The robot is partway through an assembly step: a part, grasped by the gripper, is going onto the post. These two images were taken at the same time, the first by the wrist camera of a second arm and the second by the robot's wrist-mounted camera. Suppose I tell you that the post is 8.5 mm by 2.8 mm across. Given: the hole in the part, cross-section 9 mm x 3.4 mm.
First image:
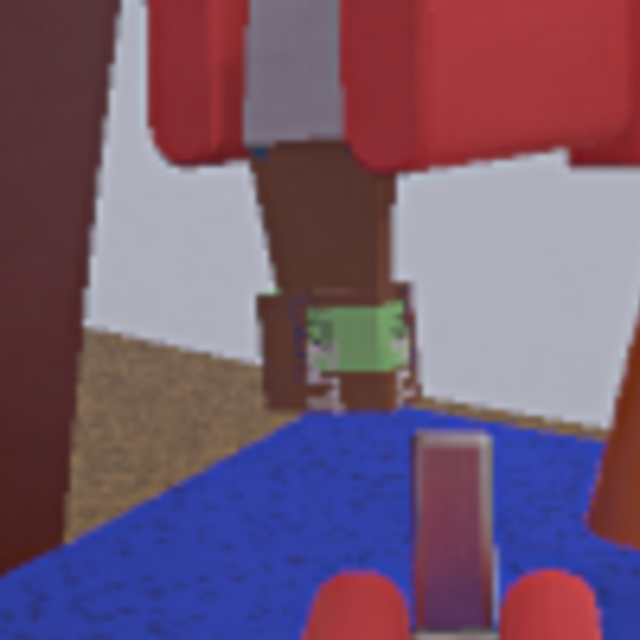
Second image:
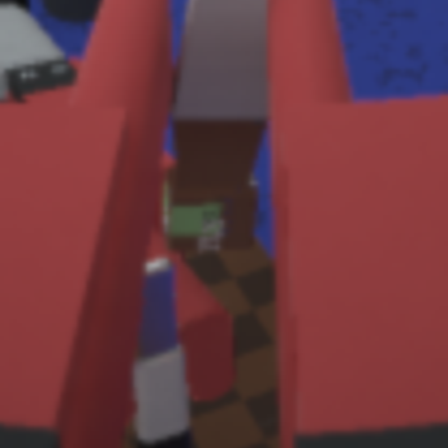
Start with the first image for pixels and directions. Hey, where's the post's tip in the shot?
(450, 434)

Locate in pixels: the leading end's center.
(344, 407)

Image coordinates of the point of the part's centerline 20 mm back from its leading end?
(327, 210)

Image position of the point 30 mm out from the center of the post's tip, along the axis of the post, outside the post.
(444, 137)

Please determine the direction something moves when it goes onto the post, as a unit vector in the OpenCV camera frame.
[0.02, 1.00, -0.04]

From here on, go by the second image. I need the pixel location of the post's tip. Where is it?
(148, 266)

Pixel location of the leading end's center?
(207, 236)

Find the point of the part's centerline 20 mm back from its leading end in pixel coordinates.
(215, 144)

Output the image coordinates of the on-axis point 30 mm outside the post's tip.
(137, 120)

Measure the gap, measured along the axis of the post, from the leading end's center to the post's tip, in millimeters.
2.8

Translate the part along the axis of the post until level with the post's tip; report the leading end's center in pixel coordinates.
(207, 248)

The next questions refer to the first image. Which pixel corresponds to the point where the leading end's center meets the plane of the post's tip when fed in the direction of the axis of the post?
(345, 434)

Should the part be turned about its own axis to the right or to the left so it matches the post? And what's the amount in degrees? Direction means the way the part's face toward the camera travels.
20 degrees right

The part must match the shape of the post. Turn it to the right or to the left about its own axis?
right

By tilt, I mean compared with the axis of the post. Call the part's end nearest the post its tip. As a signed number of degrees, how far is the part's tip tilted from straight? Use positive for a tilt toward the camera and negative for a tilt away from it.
+5°

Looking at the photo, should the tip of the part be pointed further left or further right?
It should be pointed further left.

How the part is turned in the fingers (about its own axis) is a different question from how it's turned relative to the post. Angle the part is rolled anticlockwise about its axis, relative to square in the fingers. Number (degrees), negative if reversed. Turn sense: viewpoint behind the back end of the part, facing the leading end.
9

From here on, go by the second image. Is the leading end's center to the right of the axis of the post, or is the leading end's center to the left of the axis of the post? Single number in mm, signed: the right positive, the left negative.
9.8
